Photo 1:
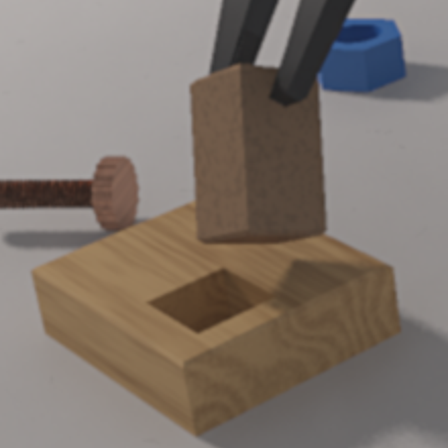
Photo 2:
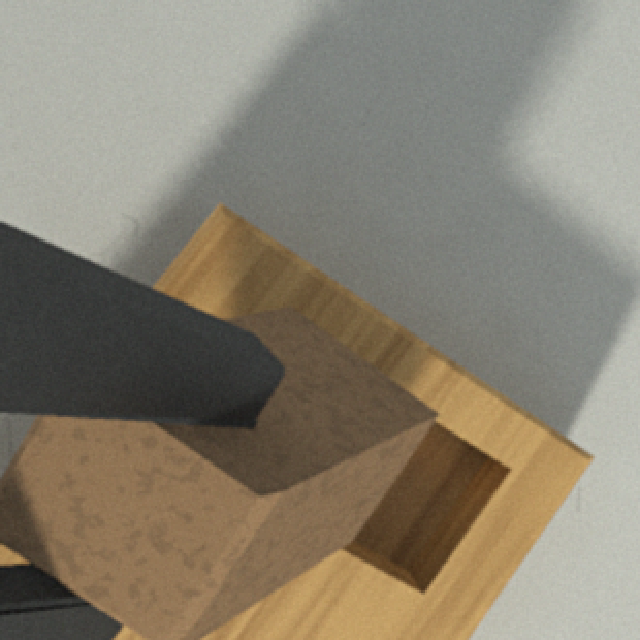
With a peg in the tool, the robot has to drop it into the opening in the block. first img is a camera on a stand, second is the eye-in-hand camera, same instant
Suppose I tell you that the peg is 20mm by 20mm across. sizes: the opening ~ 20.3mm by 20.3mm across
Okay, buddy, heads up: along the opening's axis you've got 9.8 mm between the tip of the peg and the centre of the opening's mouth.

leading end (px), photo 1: (262, 240)
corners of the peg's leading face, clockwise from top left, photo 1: (204, 244), (249, 234), (320, 235), (273, 244)
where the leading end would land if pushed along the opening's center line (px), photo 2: (319, 417)
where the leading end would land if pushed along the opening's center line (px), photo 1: (268, 280)

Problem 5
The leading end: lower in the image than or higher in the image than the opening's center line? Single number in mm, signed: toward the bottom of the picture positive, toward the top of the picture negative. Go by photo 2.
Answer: -10.3
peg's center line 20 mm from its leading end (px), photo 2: (226, 467)
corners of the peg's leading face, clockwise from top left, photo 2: (299, 318), (431, 413), (353, 527), (223, 437)
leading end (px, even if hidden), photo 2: (326, 425)

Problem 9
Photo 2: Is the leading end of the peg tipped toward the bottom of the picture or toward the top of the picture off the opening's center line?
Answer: up
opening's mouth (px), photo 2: (401, 491)
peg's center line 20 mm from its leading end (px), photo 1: (257, 147)
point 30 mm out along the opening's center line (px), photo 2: (442, 534)

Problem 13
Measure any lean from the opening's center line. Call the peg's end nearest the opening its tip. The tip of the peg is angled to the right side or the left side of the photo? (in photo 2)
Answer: It is angled to the right side.
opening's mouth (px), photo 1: (210, 299)

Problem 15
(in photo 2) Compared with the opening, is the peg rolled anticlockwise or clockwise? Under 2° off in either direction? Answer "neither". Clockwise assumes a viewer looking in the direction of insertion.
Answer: neither
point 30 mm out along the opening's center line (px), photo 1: (188, 172)

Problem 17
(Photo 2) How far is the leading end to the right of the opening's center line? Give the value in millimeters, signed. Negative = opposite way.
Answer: -8.8

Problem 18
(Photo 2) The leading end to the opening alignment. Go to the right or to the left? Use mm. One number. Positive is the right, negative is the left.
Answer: 8.8
